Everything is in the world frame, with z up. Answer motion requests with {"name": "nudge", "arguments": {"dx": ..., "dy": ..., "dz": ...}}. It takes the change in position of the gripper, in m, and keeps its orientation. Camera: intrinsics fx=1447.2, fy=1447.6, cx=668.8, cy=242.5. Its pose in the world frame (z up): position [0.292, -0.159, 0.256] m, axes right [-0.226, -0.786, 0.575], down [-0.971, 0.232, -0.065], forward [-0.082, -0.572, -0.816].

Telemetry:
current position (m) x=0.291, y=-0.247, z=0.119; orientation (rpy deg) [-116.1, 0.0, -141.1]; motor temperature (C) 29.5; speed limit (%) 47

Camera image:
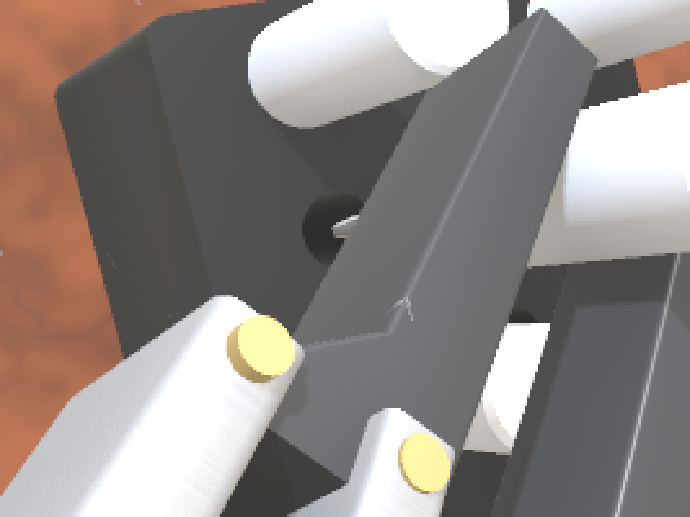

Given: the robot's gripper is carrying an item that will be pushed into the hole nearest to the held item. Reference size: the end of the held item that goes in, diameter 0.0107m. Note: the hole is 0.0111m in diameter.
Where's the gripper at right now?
x=0.291, y=-0.247, z=0.119
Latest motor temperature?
29.5 C
